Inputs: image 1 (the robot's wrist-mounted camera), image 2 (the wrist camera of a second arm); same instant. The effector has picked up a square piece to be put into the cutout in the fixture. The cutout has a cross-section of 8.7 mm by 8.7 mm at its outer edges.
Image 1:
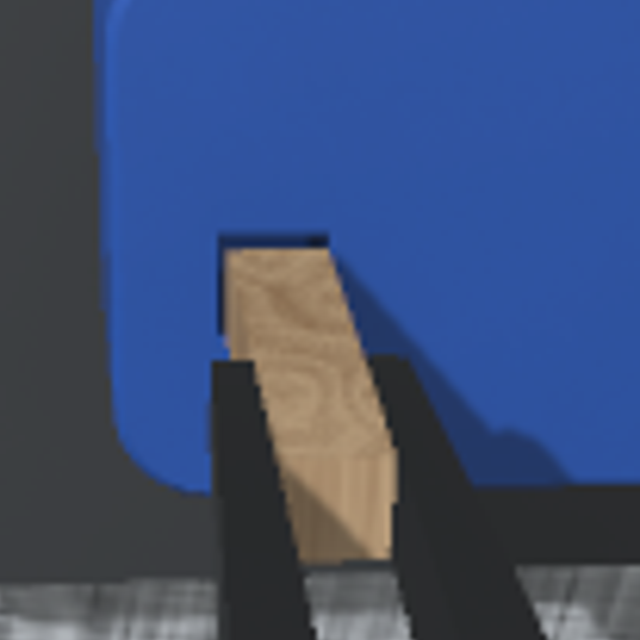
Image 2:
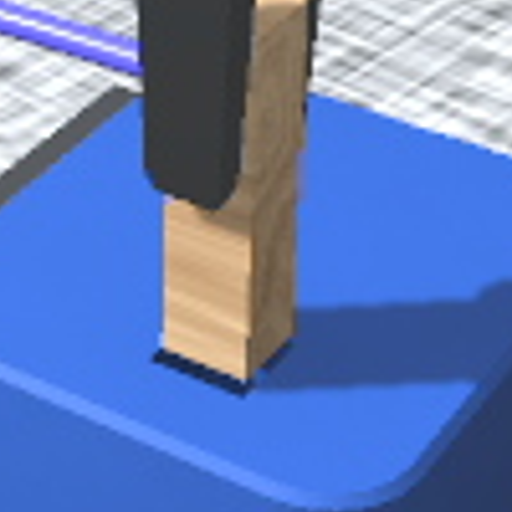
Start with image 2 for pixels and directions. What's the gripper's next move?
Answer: It's lined up and straight, so slide it straight in.

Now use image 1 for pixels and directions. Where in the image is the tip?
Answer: (276, 294)

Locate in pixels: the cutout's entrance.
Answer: (273, 284)

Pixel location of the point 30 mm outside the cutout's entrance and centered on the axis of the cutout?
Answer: (326, 486)

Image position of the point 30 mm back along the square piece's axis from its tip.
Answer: (330, 499)

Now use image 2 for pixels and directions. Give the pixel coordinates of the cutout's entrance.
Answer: (222, 351)

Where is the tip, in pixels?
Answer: (227, 340)

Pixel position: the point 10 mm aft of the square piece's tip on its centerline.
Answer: (230, 238)

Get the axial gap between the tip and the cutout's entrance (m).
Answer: 0.0012 m

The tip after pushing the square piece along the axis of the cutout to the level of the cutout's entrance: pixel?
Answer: (226, 352)

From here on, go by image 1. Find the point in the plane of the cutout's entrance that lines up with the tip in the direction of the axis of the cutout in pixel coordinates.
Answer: (275, 287)

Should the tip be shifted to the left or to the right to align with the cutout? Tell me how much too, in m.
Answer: left, 0.0001 m
